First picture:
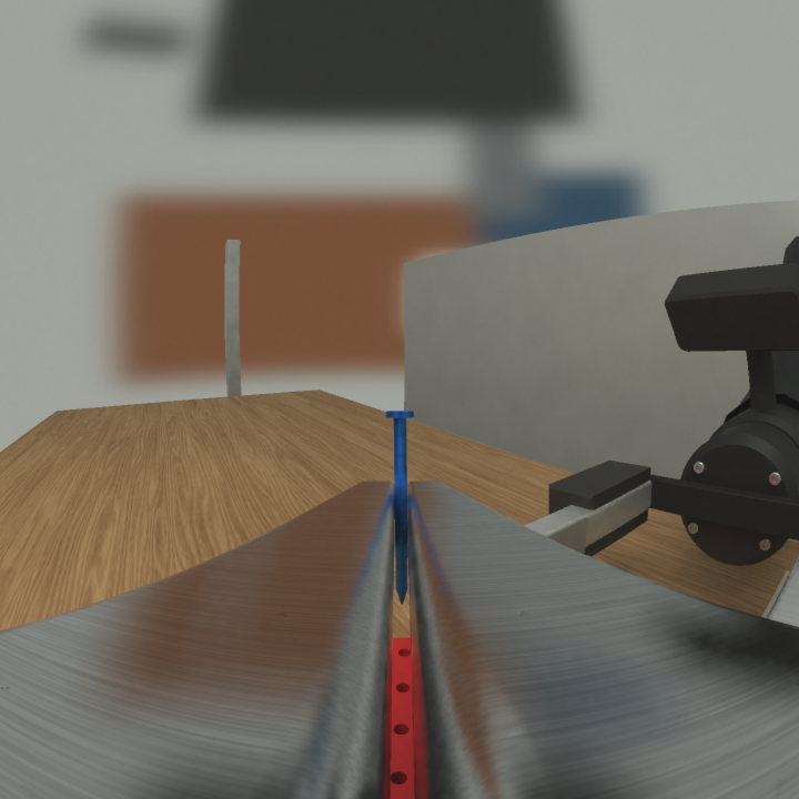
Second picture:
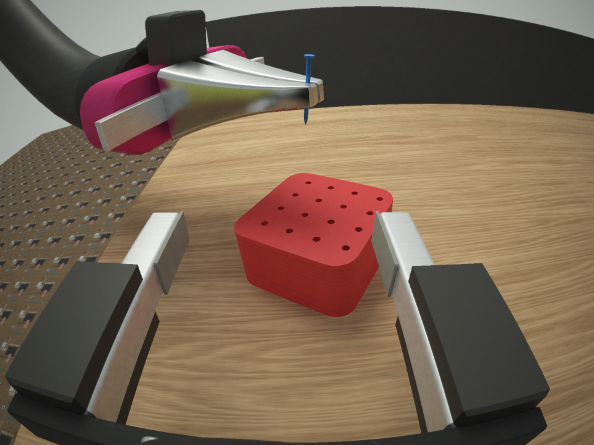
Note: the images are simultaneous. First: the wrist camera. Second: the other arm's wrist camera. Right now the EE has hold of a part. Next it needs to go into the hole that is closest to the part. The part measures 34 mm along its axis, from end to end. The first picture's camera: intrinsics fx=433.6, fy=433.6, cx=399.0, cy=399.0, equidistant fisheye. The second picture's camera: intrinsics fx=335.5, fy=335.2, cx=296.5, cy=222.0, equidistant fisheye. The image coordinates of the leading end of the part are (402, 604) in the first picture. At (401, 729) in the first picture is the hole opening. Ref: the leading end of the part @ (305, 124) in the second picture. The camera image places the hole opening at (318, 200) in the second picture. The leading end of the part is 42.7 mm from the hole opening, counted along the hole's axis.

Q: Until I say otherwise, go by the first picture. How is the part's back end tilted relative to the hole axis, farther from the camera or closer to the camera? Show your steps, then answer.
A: Leading end at (402, 604)
30 mm back along its center line: (400, 437)
If it were straight, that would be at (402, 442)
The difference has a component of 6.4 px farther from the camera
At about 1.55 px/mm, that's 6.4 / 1.55 = 4.1 mm
Its back end leans asin(4.1 / 30) = 8° that way, so its leading end points closer to the camera
So: Farther
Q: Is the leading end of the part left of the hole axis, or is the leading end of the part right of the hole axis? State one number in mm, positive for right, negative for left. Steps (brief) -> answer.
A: Leading end at (402, 604), hole at (401, 729)
Gap along the axis ≈ 42.7 mm
Pushed straight in, it lands at (401, 742)
Its miss has a component of 0.5 px right
Scale that way ≈ 4.31 px/mm
Offset = 0.5 / 4.31 = 0.1 mm
So: 0.1
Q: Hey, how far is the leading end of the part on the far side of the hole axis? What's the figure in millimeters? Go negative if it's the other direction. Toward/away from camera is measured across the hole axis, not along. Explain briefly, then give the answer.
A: The first picture: leading end at (402, 604), hole at (401, 729)
The second picture: leading end at (305, 124), hole at (318, 200)
Let g be the gap along the axis, d the offset away from the first picture's camera, and s the offset to the right in the first picture
s ≈ 0.1 mm
In the first picture it looks 22.7 mm out along the axis: 0.61 g + 0.79 d = 22.7
In the second picture it looks 37.1 mm out along the axis: 0.84 g - 0.25 d - 0.47 s = 37.1
Solving: g = 42.9 mm, d = -4.4 mm
So: -4.4
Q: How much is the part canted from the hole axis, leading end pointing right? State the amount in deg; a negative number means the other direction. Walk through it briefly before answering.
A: Leading end at (402, 604)
30 mm back along its center line: (400, 437)
If it were straight, that would be at (402, 442)
The difference has a component of 2.3 px left
At about 6.32 px/mm, that's 2.3 / 6.32 = 0.4 mm
Its back end leans asin(0.4 / 30) = 1° that way, so its leading end points right
So: 1
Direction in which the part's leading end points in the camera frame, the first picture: [0.01, 1.00, 0.01]
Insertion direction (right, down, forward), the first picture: [0.00, 0.99, 0.15]
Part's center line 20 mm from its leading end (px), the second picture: (307, 85)
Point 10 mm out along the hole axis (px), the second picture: (317, 184)
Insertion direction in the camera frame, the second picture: [0.09, 0.81, 0.59]
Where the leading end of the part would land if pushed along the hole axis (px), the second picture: (311, 199)
